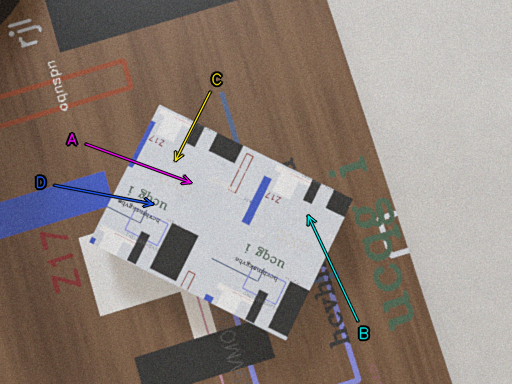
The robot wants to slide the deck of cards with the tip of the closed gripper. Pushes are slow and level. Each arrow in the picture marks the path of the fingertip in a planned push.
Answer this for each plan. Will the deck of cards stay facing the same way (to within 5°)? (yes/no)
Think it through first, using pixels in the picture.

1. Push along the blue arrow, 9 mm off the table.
Center of mass: [223, 220]
Path: [54, 185] to [152, 203]
Looking along the push, its line passes 1 mm left of the center of mass.
That leaves almost no lever to turn it.
Answer: yes
